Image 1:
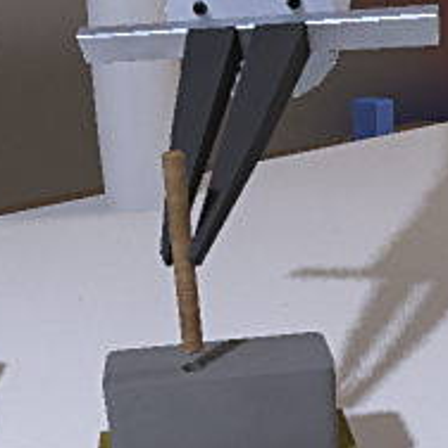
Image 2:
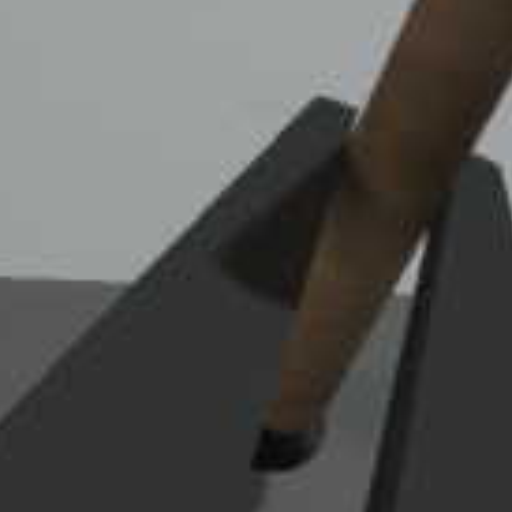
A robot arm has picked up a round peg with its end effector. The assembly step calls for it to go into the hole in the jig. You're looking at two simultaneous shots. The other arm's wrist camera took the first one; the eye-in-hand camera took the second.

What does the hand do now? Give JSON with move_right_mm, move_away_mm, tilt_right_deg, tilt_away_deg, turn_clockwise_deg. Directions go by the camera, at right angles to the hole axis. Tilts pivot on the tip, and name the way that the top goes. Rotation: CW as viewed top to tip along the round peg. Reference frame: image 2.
{"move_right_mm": 0.0, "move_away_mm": 0.2, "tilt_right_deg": -1, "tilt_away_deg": 0, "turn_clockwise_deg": 0}
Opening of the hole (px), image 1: (194, 366)
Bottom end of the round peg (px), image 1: (193, 350)
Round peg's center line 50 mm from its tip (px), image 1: (176, 191)
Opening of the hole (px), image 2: (271, 420)
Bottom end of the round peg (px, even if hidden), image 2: (284, 393)
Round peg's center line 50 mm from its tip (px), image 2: (472, 22)
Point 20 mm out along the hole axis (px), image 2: (326, 303)
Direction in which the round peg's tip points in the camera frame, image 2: [-0.32, 0.46, 0.83]
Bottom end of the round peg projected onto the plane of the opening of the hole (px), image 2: (270, 422)
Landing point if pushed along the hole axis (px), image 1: (195, 366)
